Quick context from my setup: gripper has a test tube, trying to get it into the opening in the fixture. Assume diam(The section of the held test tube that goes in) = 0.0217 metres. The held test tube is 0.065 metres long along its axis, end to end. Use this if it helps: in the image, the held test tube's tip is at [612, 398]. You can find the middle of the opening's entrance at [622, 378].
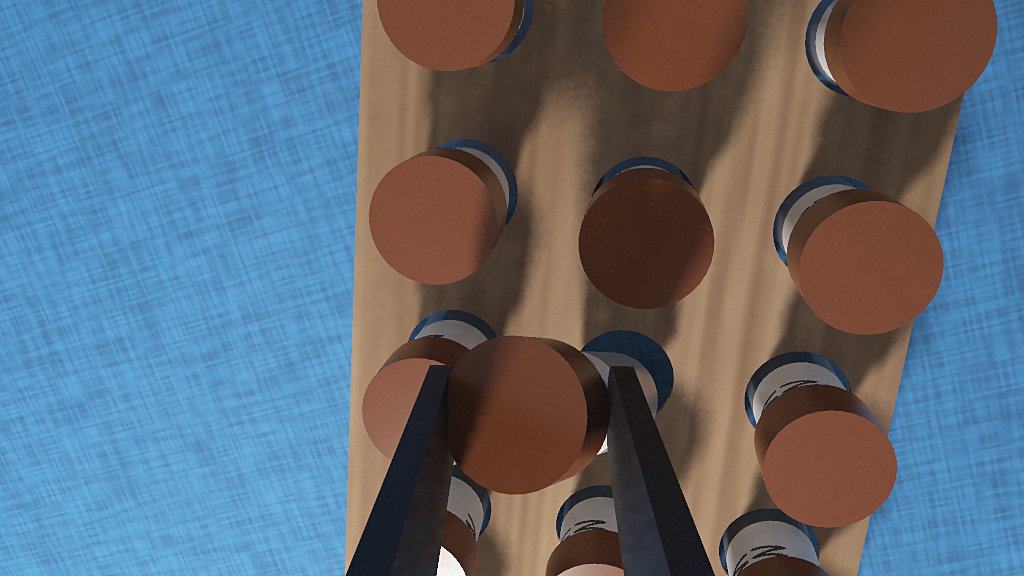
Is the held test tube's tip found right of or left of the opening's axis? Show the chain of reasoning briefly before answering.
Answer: Tip at [612, 398], opening at [622, 378]
Gap along the axis ≈ 12.2 mm
Pushed straight in, it lands at [613, 379]
Its miss has a component of 8.7 px left
Scale that way ≈ 4.09 px/mm
Offset = 8.7 / 4.09 = 2.1 mm
=> left
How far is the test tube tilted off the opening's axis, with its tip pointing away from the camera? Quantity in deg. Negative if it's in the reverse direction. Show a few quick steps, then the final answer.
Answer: Tip at [612, 398]
50 mm back along its center line: [541, 409]
If it were straight, that would be at [606, 508]
The difference has a component of 82.4 px closer to the camera
At about 5.07 px/mm, that's 82.4 / 5.07 = 16.3 mm
Its back end leans asin(16.3 / 50) = 19° that way, so its tip points farther from the camera
=> 19
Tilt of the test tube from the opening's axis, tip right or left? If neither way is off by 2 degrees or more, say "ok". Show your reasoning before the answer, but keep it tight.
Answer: Tip at [612, 398]
50 mm back along its center line: [541, 409]
If it were straight, that would be at [606, 508]
The difference has a component of 69.6 px left
At about 5.59 px/mm, that's 69.6 / 5.59 = 12.5 mm
Its back end leans asin(12.5 / 50) = 14° that way, so its tip points right
=> right
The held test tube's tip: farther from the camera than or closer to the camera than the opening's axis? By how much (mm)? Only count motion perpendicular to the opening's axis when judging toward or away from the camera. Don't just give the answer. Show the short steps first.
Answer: Tip at [612, 398], opening at [622, 378]
Gap along the axis ≈ 12.2 mm
Pushed straight in, it lands at [613, 379]
Its miss has a component of 1.9 px farther from the camera
Scale that way ≈ 3.79 px/mm
Offset = 1.9 / 3.79 = 0.5 mm
=> 0.5 mm farther
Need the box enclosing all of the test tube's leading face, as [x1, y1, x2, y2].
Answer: [572, 357, 653, 441]
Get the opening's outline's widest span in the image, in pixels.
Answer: 102
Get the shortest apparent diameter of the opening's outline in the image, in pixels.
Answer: 94
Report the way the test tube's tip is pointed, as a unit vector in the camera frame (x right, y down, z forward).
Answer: [0.36, 0.08, 0.93]
